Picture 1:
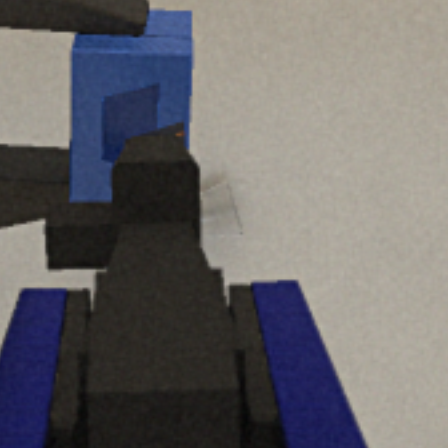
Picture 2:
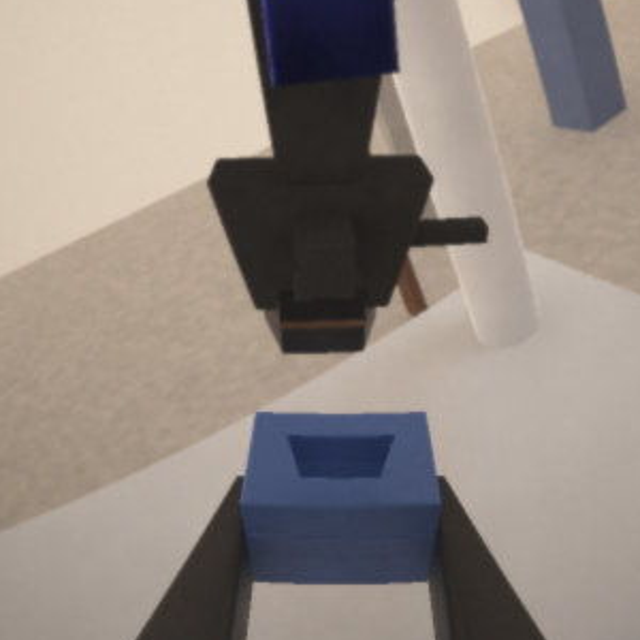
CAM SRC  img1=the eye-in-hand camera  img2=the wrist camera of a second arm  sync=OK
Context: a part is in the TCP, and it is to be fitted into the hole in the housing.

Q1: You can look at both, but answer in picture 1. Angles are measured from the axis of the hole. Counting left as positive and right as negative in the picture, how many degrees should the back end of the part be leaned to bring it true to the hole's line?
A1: 2°
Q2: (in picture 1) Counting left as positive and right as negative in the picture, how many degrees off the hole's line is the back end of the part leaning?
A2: -2°
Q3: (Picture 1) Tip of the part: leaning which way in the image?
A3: Left
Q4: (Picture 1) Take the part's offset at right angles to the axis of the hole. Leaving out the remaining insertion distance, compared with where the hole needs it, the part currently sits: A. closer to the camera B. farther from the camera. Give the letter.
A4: A
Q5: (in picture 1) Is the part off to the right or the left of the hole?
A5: It's off to the right.
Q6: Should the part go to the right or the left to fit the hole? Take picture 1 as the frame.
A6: It should go to the left.
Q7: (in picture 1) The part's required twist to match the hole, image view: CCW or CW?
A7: CW
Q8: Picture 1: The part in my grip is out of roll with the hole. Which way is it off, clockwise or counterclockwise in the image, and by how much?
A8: Counterclockwise, by 4°.
